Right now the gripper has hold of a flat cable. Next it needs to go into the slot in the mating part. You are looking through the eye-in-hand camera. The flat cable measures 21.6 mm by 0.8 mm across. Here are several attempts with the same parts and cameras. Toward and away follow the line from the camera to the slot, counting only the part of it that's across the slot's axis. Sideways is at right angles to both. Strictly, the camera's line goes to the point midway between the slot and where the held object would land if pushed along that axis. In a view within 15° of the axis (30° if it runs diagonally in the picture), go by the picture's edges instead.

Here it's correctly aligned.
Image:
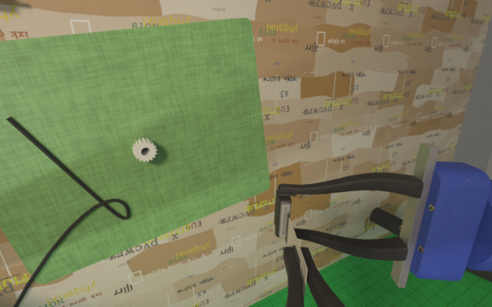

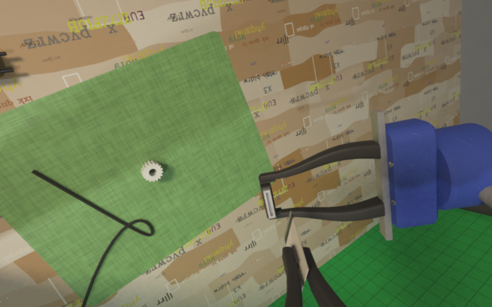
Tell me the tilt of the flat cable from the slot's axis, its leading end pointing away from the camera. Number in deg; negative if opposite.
1

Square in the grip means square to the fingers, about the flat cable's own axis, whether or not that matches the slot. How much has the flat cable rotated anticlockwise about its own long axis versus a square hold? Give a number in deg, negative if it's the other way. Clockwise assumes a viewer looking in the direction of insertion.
-9

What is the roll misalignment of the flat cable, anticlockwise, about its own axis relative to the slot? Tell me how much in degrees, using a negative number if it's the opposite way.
-22

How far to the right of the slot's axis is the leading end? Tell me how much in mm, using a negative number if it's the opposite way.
10
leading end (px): [287, 223]
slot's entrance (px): [269, 204]

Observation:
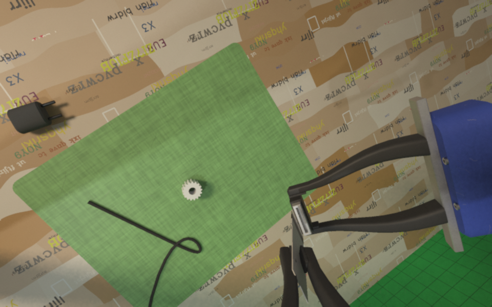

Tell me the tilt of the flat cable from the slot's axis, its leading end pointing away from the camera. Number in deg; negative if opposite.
-1

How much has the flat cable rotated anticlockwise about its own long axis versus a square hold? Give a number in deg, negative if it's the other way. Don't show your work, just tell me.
26

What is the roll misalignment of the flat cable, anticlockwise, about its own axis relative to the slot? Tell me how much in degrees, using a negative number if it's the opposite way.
2

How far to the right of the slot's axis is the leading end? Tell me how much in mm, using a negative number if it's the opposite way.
-4
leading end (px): [297, 223]
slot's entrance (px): [302, 220]

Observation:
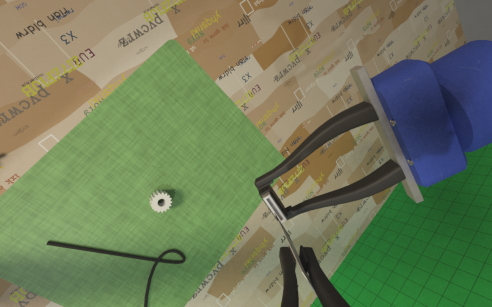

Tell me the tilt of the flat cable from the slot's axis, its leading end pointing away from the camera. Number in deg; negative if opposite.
1

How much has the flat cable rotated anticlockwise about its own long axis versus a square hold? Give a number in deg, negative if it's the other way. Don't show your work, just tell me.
32

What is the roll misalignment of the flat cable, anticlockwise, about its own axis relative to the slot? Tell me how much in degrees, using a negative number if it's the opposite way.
-2

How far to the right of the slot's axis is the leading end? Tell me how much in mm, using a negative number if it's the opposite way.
1
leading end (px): [281, 224]
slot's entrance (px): [275, 209]

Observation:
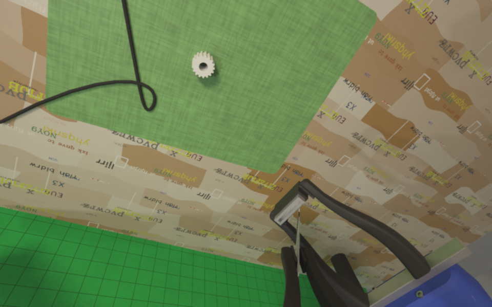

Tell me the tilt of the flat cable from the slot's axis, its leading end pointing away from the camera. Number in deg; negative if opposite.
-1

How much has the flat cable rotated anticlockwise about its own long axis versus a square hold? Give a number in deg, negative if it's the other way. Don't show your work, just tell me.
1

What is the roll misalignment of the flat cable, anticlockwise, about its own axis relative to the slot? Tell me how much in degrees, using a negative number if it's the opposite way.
36

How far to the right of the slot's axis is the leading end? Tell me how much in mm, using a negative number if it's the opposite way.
7
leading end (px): [297, 221]
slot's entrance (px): [289, 211]

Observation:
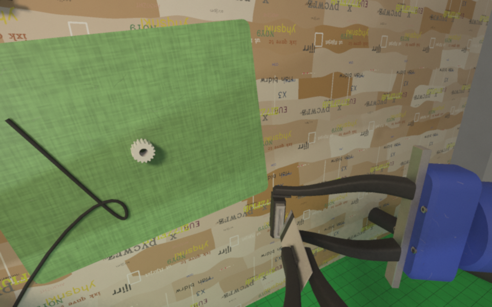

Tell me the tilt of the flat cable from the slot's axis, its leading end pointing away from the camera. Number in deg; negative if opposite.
-2

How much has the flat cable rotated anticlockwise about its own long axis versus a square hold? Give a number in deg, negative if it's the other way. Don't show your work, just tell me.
-19

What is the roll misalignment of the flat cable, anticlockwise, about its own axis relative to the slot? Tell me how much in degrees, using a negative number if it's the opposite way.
-19

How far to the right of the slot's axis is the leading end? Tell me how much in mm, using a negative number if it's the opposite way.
4
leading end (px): [285, 222]
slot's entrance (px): [279, 223]

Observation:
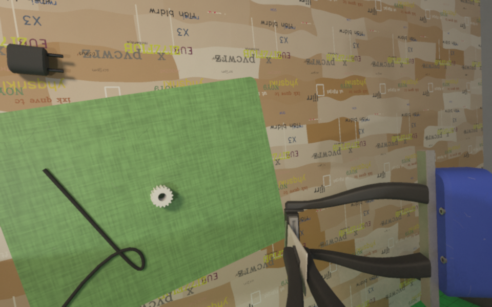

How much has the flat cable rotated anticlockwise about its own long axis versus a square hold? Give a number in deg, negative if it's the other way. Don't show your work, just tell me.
0

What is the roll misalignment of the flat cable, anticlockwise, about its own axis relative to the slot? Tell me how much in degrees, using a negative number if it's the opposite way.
-4

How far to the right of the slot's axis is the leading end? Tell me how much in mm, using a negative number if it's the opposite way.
-6
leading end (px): [285, 235]
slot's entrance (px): [294, 236]

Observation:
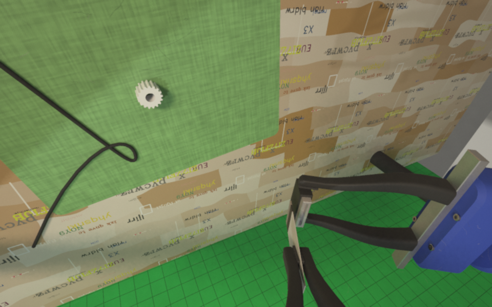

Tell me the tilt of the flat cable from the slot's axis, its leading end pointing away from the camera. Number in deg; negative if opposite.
0

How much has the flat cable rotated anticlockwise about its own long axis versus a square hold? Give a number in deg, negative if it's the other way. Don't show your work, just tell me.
0

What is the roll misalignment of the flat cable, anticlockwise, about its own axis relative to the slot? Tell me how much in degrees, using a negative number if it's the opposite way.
3

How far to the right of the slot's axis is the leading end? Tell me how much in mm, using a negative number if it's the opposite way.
-10
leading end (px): [288, 211]
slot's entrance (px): [303, 215]
